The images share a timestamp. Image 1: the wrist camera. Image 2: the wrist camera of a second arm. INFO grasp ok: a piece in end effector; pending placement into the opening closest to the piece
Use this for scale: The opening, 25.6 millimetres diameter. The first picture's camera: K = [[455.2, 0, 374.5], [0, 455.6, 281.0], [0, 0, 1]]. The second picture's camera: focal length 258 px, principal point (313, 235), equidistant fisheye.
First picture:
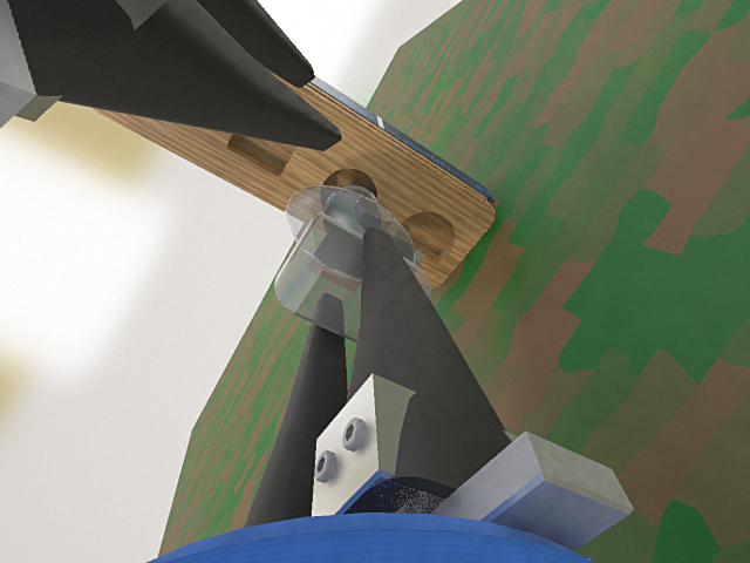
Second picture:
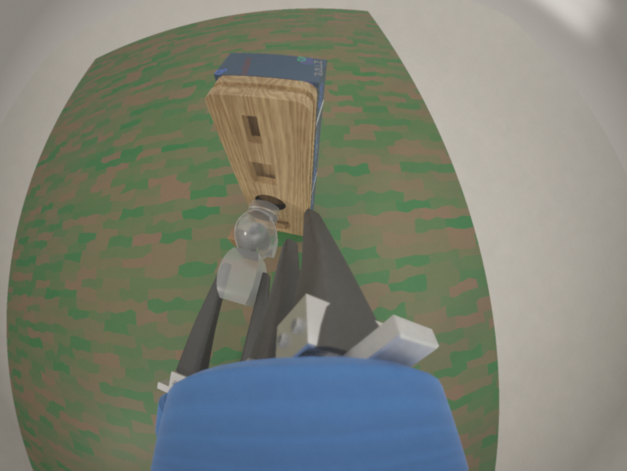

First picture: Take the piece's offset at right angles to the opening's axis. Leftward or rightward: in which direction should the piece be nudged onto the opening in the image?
Leftward

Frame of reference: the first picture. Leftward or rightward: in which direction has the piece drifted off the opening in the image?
Rightward

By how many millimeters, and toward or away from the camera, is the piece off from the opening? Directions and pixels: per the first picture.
5.9 mm away from the camera.

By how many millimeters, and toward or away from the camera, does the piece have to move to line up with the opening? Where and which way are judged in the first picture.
5.9 mm toward the camera.
